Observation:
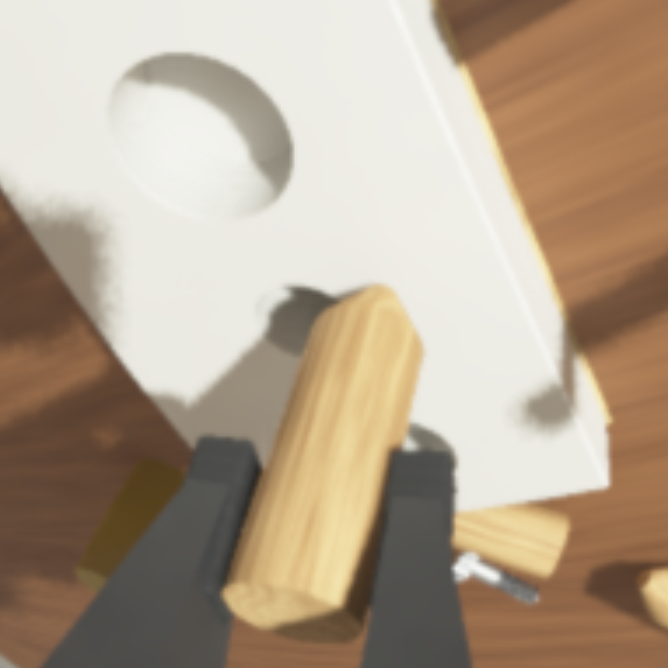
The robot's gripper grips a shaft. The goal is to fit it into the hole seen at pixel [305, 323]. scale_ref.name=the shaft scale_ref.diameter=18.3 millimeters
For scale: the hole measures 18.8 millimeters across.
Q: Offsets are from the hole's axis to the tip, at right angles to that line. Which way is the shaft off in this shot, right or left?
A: It's off to the right.

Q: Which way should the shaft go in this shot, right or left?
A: It should go left.

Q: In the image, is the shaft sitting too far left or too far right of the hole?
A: Right

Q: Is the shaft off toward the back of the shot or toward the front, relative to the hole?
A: Toward the front

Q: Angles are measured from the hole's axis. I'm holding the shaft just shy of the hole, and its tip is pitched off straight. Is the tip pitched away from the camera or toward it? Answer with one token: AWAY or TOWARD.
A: TOWARD

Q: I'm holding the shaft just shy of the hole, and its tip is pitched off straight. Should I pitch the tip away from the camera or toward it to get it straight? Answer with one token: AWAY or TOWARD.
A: AWAY

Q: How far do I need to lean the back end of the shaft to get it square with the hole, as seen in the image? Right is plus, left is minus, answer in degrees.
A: 3.1°

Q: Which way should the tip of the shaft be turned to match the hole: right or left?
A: Left

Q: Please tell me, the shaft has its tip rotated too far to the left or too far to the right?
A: Too far to the right.
